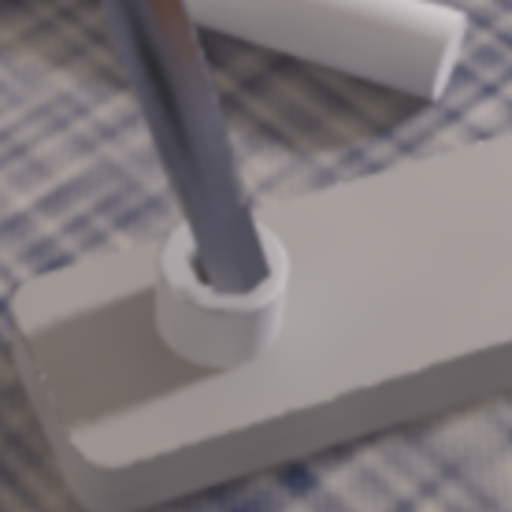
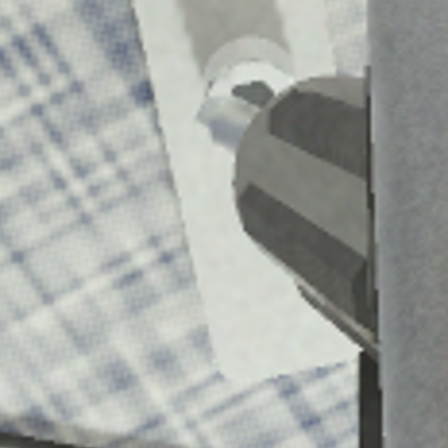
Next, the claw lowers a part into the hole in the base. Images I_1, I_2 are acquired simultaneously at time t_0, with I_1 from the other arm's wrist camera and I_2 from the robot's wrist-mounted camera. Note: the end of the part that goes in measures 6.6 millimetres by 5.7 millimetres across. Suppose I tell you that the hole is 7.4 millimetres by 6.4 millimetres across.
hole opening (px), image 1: [222, 260]
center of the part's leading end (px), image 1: [239, 276]
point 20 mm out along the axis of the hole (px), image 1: [235, 117]
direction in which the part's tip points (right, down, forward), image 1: [0.34, 0.73, 0.59]
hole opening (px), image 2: [252, 105]
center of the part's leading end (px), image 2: [219, 117]
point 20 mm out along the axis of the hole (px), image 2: [259, 169]
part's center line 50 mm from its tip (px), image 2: [328, 174]
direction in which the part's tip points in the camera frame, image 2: [-0.31, -0.02, 0.95]
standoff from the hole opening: 2.9 mm
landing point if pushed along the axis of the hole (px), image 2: [218, 109]
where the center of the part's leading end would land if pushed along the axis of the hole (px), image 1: [237, 294]
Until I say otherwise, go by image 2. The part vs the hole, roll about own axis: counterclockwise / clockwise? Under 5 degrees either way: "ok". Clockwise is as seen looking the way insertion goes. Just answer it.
clockwise
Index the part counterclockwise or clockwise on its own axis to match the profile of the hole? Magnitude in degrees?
counterclockwise, 10.2 degrees
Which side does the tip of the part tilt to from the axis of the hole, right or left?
left
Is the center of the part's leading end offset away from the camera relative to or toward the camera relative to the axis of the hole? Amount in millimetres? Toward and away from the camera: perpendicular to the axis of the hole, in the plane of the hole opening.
away, 0.1 mm
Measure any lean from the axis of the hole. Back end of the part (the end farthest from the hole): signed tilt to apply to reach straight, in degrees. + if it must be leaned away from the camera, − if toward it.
15.0°
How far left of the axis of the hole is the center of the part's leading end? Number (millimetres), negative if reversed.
4.4
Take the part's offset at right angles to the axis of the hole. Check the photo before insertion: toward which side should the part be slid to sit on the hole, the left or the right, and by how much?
The right, 4.4 mm
